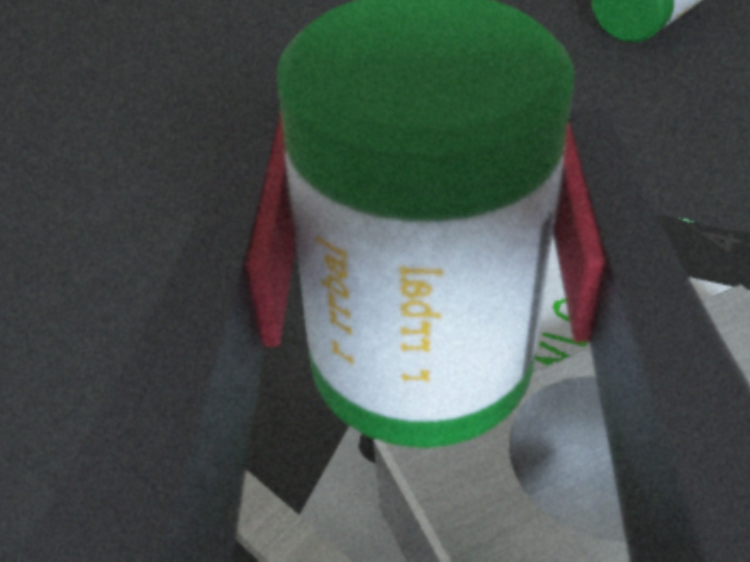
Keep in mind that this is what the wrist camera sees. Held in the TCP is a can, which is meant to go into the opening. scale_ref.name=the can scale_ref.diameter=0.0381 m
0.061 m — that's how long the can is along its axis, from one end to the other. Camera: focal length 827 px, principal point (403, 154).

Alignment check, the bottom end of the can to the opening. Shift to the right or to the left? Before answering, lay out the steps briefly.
Lower end at (421, 356), opening at (605, 450)
Gap along the axis ≈ 44.4 mm
Pushed straight in, it lands at (427, 510)
Its miss has a component of 174.6 px to the left
Scale that way ≈ 4.88 px/mm
Offset = 174.6 / 4.88 = 35.8 mm
So: Right

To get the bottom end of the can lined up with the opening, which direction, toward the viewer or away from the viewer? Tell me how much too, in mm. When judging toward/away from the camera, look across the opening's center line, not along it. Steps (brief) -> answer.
Lower end at (421, 356), opening at (605, 450)
Gap along the axis ≈ 44.4 mm
Pushed straight in, it lands at (427, 510)
Its miss has a component of 81.3 px toward the viewer
Scale that way ≈ 4.19 px/mm
Offset = 81.3 / 4.19 = 19.4 mm
So: 19.4 mm away

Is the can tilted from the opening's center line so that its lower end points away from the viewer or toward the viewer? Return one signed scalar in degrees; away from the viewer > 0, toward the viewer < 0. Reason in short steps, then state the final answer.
If it were straight, the can would be seen about 43° from end-on
It's seen about 39° from end-on
Its upper end leans 43 - 39 = 4° toward the viewer, so its lower end points away from the viewer
So: +4

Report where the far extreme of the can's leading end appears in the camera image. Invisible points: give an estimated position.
(435, 285)

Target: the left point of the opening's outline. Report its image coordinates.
(509, 439)

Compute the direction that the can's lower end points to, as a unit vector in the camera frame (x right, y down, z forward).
[0.01, 0.79, 0.61]

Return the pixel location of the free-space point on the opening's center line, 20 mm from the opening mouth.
(615, 387)

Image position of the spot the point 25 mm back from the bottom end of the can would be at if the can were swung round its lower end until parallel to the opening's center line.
(417, 244)

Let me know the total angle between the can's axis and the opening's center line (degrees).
5
